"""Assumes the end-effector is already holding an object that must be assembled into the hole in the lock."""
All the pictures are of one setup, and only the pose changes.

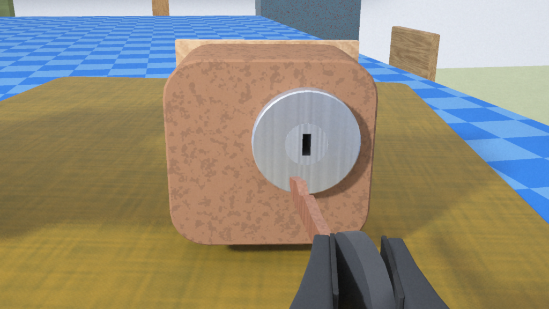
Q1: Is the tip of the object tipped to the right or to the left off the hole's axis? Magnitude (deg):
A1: 6° left

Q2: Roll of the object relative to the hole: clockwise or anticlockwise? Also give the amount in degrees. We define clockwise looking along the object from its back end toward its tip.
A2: 0°

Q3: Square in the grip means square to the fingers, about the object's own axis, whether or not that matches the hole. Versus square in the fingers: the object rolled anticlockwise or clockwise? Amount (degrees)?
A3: 1° clockwise
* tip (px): [294, 180]
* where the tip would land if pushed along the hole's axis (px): [286, 145]
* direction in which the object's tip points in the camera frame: [-0.18, -0.39, 0.90]

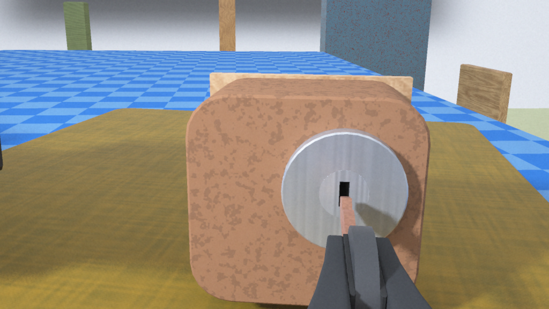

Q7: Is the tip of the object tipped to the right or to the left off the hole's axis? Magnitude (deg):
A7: 0°

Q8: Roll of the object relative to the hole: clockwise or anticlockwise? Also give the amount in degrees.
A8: 0°

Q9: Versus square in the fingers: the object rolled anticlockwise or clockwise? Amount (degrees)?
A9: 0°

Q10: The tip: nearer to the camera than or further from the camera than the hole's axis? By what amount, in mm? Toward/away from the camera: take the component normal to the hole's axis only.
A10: 0 mm
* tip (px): [344, 200]
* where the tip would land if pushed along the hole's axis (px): [344, 194]
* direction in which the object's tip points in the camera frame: [0.09, -0.26, 0.96]
